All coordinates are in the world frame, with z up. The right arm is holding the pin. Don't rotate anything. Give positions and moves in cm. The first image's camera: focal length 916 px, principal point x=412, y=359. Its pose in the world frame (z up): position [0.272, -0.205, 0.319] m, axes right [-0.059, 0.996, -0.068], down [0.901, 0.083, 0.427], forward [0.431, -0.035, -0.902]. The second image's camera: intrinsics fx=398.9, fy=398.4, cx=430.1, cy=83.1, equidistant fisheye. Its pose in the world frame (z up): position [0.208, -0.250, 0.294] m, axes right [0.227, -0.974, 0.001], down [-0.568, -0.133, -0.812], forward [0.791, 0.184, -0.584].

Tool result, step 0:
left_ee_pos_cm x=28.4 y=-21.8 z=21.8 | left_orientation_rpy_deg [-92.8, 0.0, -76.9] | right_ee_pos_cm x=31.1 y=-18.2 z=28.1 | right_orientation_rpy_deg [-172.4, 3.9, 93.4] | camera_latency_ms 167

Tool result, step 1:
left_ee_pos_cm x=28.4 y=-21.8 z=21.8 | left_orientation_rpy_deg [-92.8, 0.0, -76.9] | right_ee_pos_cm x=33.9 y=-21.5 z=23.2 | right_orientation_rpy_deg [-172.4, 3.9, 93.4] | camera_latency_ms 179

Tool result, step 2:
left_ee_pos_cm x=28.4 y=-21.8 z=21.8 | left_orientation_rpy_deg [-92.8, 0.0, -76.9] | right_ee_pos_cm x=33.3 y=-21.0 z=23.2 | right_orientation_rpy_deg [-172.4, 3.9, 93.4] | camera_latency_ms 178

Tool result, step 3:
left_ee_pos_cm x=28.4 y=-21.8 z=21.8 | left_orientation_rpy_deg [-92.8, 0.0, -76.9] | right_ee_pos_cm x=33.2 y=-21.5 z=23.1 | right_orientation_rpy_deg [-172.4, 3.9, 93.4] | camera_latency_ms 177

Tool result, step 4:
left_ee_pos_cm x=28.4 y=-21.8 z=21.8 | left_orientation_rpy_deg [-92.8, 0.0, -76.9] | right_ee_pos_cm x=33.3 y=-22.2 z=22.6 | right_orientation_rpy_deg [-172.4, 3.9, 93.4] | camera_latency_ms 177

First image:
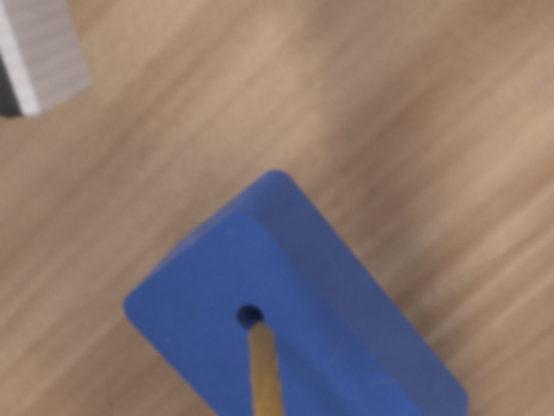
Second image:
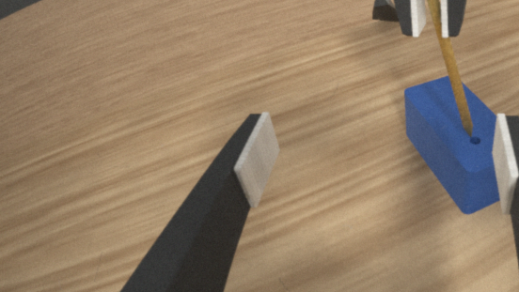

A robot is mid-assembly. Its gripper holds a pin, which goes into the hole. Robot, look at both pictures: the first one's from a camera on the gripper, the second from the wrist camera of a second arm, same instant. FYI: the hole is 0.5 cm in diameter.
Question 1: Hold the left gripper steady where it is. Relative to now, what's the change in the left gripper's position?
x=0.0 y=0.0 z=0.0
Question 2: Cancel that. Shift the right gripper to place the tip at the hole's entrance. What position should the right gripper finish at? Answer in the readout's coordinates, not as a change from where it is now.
x=33.3 y=-22.4 z=22.4
